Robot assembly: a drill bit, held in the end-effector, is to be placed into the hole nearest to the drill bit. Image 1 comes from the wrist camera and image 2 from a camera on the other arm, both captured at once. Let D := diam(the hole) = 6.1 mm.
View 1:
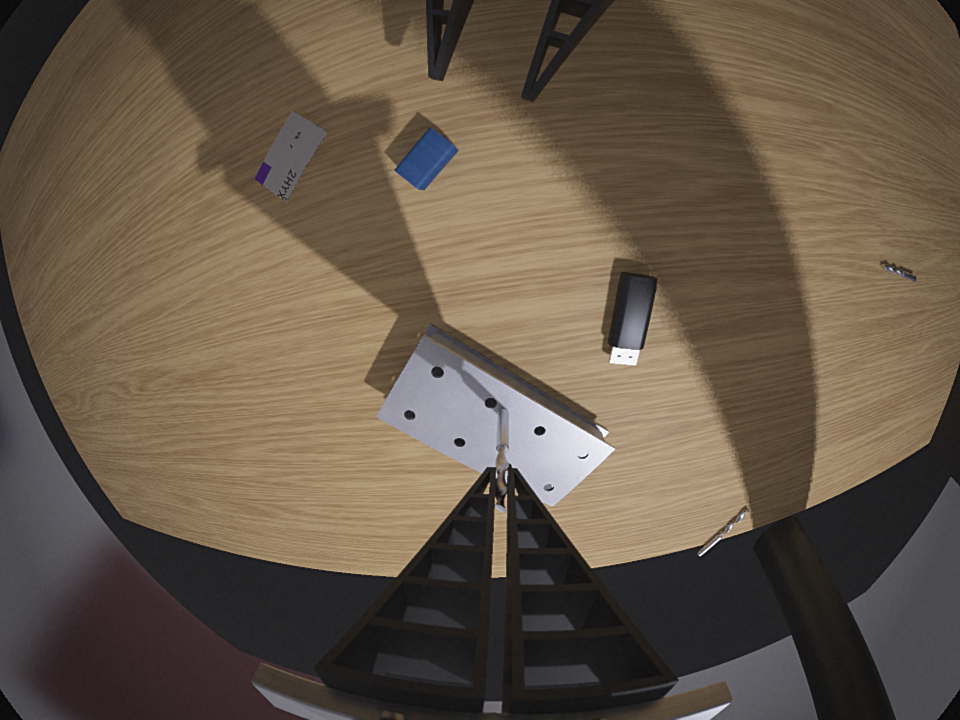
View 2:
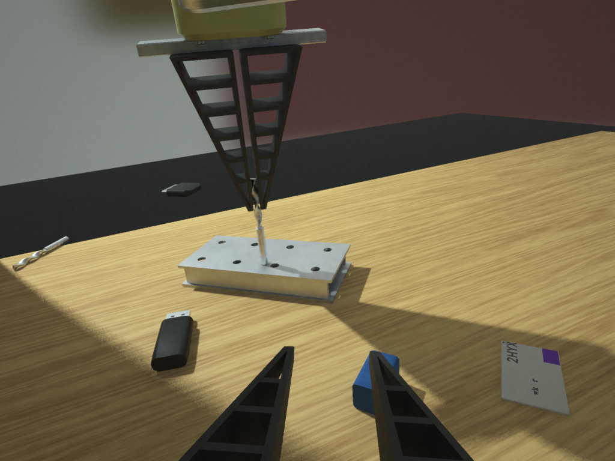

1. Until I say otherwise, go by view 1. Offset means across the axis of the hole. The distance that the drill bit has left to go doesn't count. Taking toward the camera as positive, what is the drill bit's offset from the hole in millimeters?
-5.4 mm
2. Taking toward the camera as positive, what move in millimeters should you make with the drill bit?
5.4 mm
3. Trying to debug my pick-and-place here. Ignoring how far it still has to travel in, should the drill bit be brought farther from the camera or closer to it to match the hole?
Closer
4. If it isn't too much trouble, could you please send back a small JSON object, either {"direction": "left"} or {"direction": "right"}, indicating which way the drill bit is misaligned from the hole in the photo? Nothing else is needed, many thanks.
{"direction": "right"}
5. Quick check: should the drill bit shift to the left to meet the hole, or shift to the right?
It should shift to the left.
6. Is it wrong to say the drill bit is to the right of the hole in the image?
No
